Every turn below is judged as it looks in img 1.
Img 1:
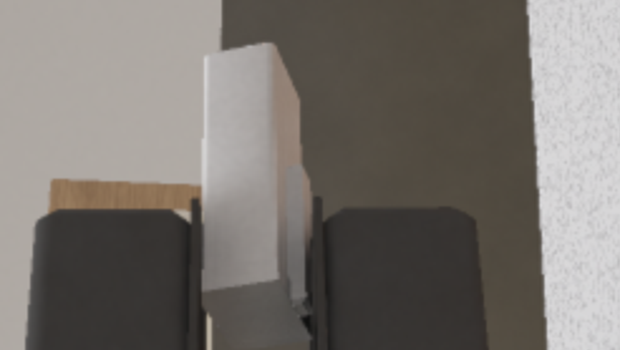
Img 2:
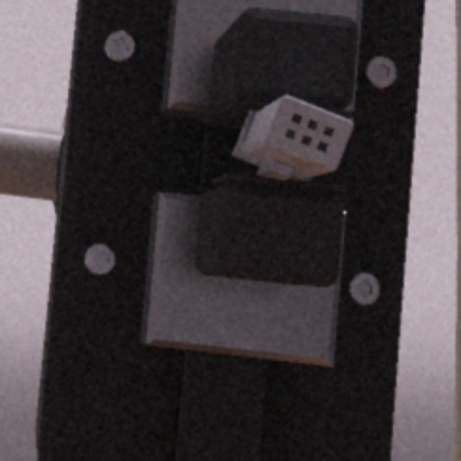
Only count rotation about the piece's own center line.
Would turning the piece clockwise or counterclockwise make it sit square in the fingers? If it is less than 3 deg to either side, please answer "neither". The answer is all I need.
Clockwise
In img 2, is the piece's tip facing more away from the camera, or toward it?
Toward
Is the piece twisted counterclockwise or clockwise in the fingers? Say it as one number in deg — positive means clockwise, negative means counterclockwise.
-17
